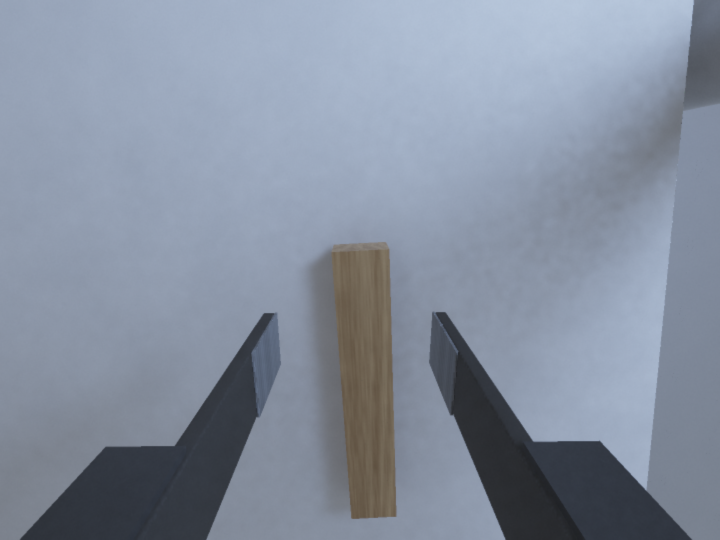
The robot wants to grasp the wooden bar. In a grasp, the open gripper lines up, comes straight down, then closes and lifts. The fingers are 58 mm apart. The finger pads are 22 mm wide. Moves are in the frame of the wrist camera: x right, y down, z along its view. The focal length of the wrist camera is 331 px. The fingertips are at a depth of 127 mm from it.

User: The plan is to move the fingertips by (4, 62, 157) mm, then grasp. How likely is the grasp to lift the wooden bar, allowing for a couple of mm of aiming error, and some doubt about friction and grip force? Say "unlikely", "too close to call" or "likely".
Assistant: likely

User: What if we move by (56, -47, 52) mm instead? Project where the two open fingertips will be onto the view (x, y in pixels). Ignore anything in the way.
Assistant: (405, 231) and (512, 230)

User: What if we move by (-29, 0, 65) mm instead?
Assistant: (256, 315) and (356, 314)
